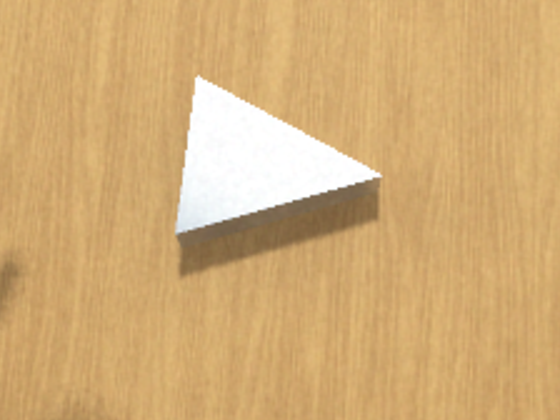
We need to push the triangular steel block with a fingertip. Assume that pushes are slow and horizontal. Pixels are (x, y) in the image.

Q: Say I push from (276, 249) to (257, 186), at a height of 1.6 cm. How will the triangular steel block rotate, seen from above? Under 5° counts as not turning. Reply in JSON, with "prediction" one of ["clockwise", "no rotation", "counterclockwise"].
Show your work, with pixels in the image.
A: In the image, it goes mostly up.
The center of mass is at (252, 170).
The push's line passes through the center of mass.
Pushing up, through the center of mass, slides it with almost no turn.
Answer: {"prediction": "no rotation"}
